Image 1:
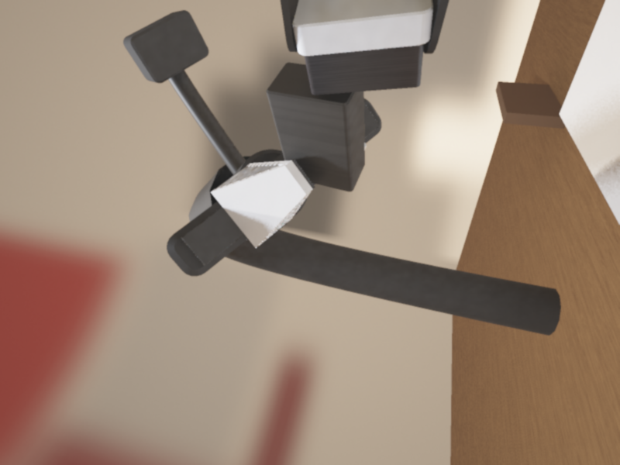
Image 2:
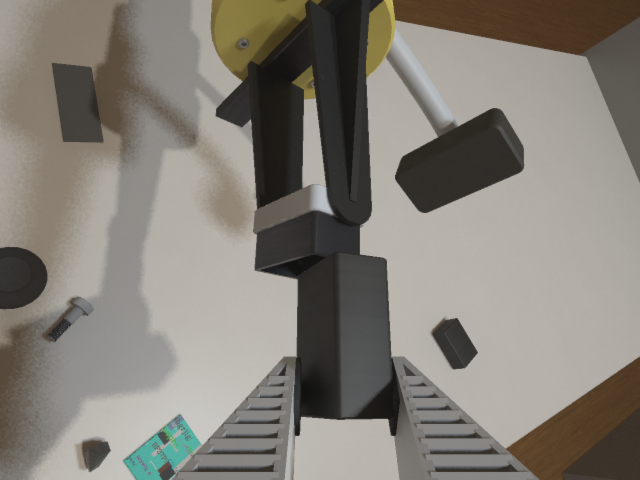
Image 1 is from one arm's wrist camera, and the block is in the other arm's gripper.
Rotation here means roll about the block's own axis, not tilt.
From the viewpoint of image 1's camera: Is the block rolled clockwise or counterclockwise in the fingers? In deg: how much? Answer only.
Counterclockwise, 24.0°
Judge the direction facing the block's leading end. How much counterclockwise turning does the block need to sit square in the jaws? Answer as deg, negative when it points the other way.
-24.0
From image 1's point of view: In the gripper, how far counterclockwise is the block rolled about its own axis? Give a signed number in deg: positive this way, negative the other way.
24.0
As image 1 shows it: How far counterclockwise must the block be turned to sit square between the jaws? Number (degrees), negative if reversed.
-24.0
